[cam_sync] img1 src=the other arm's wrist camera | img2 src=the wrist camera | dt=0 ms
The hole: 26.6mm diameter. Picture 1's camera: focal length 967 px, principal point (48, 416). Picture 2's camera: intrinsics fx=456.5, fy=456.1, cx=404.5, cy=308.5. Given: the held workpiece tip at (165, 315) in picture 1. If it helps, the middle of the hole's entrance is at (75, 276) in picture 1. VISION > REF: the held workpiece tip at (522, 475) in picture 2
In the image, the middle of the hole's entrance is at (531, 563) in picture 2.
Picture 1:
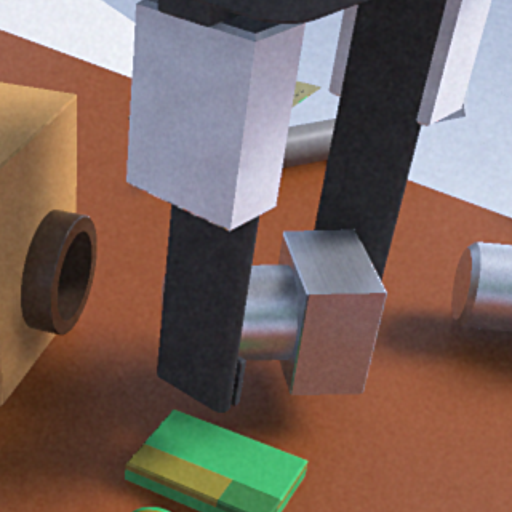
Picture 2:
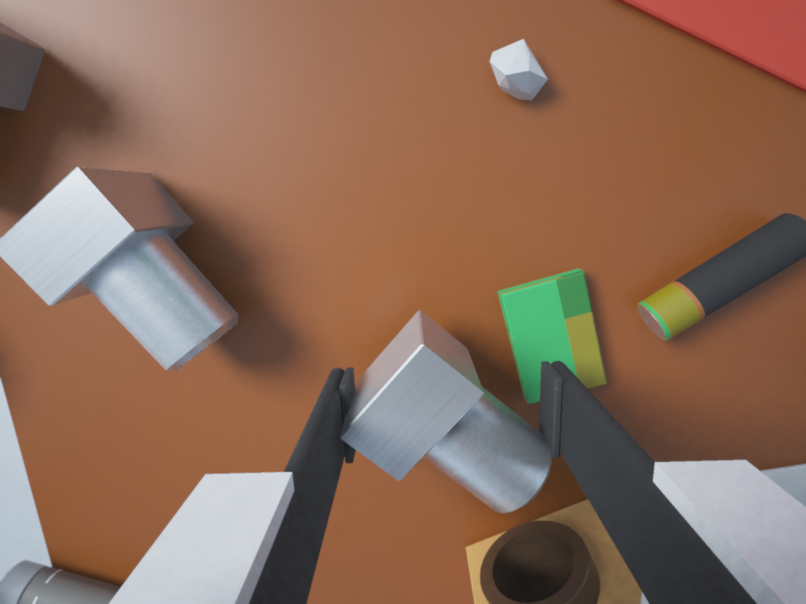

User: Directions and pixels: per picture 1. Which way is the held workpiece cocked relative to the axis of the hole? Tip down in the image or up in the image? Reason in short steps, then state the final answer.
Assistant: Tip at (165, 315)
50 mm back along its center line: (346, 311)
If it were straight, that would be at (348, 357)
The difference has a component of 45.0 px up in the image
At about 3.77 px/mm, that's 45.0 / 3.77 = 11.9 mm
Its rear end leans asin(11.9 / 50) = 14° that way, so its tip points down in the image
So: down
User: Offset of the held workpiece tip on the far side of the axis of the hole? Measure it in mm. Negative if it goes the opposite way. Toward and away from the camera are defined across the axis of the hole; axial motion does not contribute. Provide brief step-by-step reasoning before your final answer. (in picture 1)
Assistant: Picture 1: tip at (165, 315), hole at (75, 276)
Picture 2: tip at (522, 475), hole at (531, 563)
Let g be the gap along the axis, d the offset away from picture 1's camera, and s the offset downward in picture 1
s ≈ 5.1 mm
In picture 1 it looks 26.6 mm out along the axis: 0.95 g + 0.32 d = 26.6
In picture 2 it looks 9.4 mm across the axis (right is positive): -0.75 d + 0.66 s = 9.4
Solving: g = 30.7 mm, d = -8.0 mm
So: -8.0
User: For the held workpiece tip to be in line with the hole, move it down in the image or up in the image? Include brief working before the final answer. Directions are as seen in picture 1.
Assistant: Tip at (165, 315), hole at (75, 276)
Gap along the axis ≈ 30.9 mm
Pushed straight in, it lands at (62, 291)
Its miss has a component of 17.6 px down in the image
Scale that way ≈ 3.48 px/mm
Offset = 17.6 / 3.48 = 5.1 mm
So: up
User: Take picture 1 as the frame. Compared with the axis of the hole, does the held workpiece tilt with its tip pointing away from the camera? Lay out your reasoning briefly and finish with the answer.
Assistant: If it were straight, the held workpiece would be seen about 77° from end-on
It's seen about 97° from end-on
Its rear end leans 97 - 77 = 20° away from the camera, so its tip points towards the camera
So: no
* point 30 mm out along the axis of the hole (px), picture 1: (172, 298)
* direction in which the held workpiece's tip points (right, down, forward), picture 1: [-1.00, 0.02, 0.01]
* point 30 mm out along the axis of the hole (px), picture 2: (494, 488)
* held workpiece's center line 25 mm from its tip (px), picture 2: (459, 426)
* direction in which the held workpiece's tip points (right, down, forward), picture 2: [0.77, 0.62, 0.16]
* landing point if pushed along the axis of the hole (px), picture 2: (560, 553)
